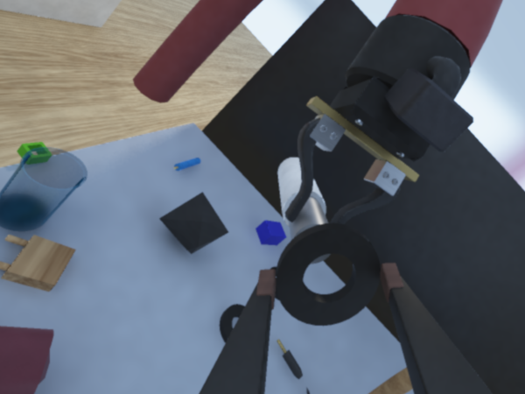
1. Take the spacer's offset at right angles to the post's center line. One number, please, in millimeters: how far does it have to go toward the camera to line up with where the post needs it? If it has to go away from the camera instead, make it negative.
+4.5 mm
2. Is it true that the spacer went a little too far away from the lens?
Yes
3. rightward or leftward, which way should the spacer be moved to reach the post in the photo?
leftward
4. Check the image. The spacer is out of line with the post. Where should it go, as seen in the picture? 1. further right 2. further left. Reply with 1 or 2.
2
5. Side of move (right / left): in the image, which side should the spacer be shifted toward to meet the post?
Left
